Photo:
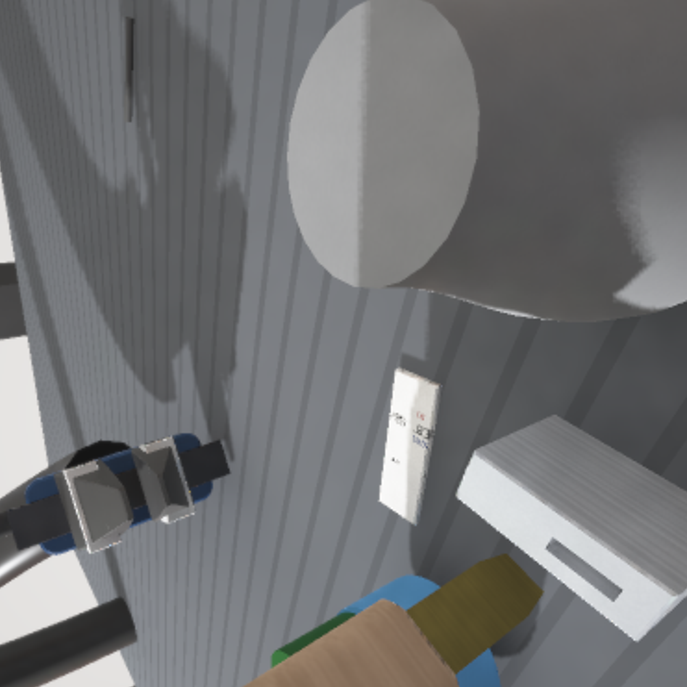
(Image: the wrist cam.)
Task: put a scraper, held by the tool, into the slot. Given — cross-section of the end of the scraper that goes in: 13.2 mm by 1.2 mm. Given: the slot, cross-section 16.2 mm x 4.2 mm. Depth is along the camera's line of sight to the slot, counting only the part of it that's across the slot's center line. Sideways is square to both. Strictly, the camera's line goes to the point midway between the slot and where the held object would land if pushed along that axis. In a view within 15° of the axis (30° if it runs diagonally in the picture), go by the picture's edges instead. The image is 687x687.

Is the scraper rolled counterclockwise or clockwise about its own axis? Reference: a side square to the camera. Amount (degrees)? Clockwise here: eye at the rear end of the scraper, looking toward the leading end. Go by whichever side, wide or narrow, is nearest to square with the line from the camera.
counterclockwise, 3°

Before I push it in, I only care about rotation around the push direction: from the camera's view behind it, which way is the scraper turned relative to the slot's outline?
Clockwise

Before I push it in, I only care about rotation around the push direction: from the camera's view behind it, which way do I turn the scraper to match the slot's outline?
Counterclockwise

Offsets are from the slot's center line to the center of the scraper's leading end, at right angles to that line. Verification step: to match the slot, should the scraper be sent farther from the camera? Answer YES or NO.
NO

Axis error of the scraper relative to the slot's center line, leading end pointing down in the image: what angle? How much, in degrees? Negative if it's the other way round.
-2

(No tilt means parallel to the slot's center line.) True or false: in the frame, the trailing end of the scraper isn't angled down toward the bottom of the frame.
False
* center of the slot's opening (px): (581, 568)
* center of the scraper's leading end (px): (524, 572)
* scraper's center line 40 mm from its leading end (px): (392, 668)
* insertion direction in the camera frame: [0.84, -0.24, 0.49]
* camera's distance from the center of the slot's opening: 14.2 cm
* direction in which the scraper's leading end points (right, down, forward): [0.83, -0.28, 0.49]
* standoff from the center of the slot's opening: 13.3 mm
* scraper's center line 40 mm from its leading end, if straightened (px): (391, 661)
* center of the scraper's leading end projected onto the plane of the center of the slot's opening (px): (558, 549)
